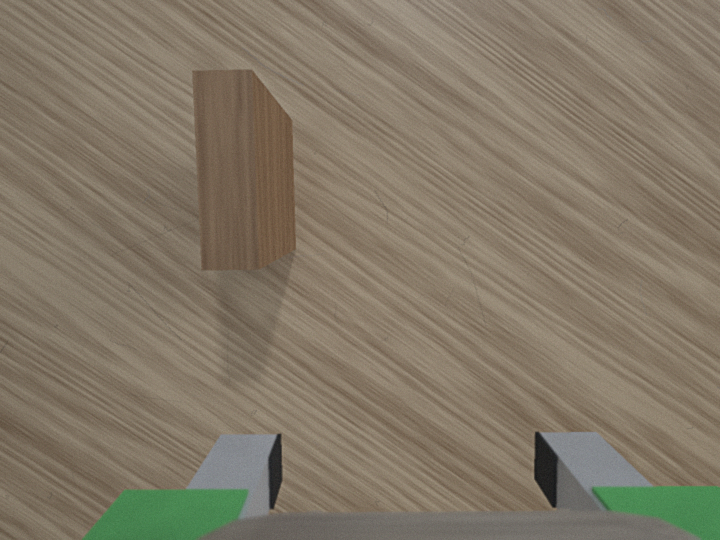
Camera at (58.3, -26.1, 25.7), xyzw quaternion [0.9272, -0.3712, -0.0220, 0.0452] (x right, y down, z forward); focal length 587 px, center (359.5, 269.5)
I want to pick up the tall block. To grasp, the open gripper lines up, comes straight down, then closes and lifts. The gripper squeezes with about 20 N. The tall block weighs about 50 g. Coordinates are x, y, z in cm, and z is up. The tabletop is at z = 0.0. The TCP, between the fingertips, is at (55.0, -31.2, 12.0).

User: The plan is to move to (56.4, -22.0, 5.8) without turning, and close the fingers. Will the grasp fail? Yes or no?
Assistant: No
